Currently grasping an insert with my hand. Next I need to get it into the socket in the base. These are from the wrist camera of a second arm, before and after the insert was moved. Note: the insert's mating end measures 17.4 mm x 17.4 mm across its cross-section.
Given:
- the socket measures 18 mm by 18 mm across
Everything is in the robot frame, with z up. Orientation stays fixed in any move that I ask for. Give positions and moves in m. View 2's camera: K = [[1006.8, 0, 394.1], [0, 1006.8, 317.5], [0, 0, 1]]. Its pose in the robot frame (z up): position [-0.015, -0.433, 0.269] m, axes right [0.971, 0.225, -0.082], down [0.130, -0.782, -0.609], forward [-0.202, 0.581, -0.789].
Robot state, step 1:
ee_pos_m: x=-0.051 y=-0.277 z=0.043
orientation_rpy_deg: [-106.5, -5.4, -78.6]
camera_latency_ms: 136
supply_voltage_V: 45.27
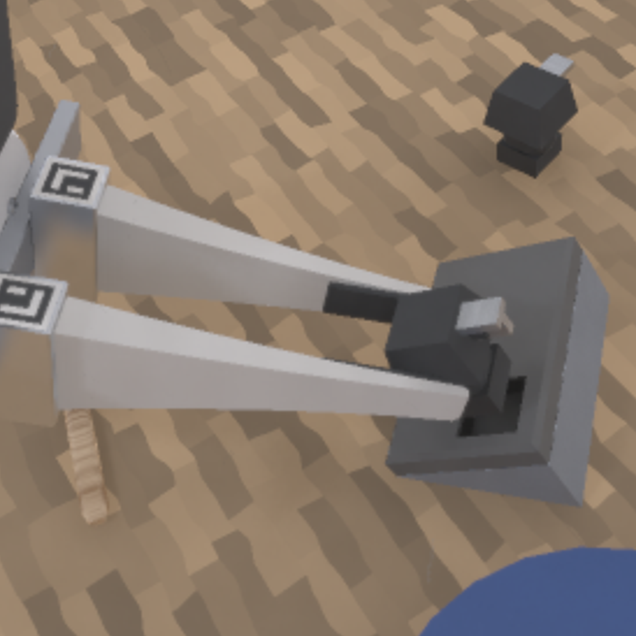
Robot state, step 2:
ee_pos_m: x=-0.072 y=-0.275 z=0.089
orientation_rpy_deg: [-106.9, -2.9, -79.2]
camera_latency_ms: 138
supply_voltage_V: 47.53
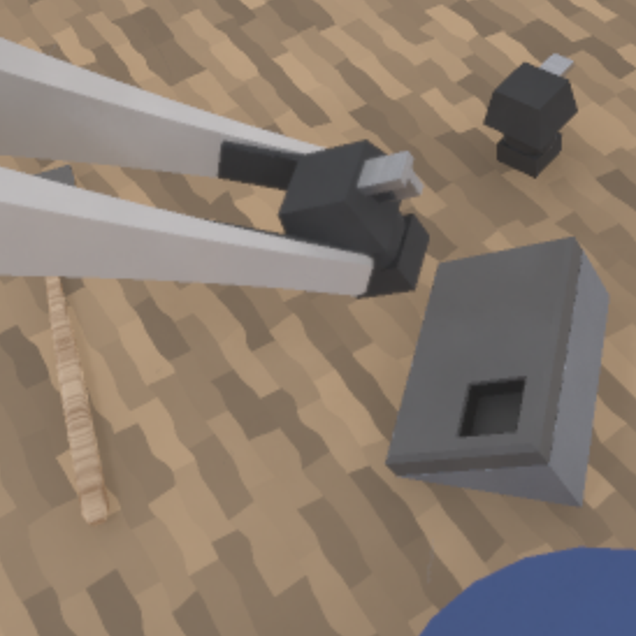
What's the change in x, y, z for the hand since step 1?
x=-0.021 y=0.002 z=0.046
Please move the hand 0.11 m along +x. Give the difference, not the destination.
x=0.110 y=0.000 z=0.000
